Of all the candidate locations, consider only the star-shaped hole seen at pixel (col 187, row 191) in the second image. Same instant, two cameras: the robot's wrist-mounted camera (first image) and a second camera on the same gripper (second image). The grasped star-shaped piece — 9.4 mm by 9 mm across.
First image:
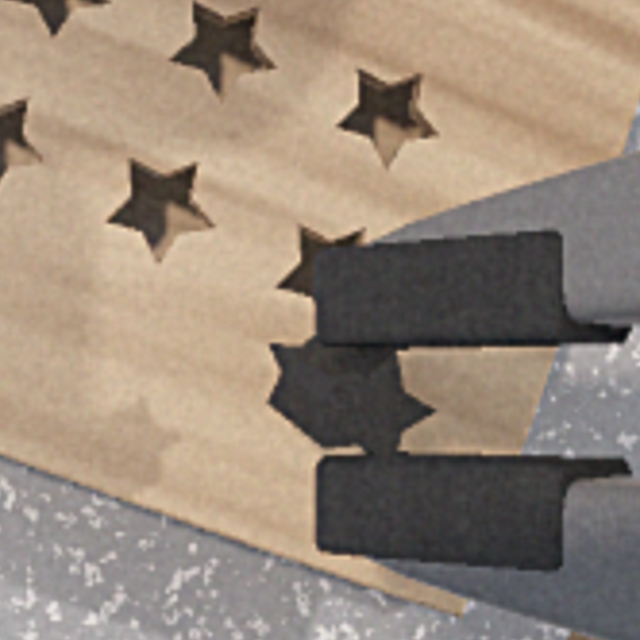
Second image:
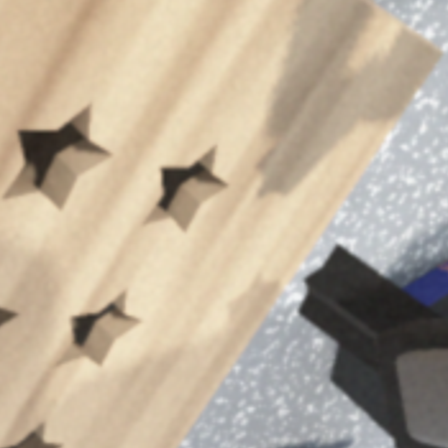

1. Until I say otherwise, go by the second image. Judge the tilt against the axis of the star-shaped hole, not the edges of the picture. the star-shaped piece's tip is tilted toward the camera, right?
yes
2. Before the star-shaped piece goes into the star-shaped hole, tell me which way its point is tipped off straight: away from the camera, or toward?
Toward
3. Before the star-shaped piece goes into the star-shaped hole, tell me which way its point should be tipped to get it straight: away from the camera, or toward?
Away
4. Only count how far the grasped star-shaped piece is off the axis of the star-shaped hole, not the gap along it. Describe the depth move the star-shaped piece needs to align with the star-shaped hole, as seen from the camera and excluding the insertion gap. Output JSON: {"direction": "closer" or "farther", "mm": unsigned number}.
{"direction": "closer", "mm": 11.5}
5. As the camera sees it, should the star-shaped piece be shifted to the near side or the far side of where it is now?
the near side
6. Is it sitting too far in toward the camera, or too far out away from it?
Too far out away from it
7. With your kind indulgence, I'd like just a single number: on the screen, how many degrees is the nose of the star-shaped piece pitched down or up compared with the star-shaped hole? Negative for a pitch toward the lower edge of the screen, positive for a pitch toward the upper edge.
-5°
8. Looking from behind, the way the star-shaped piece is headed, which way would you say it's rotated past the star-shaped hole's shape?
Counterclockwise.
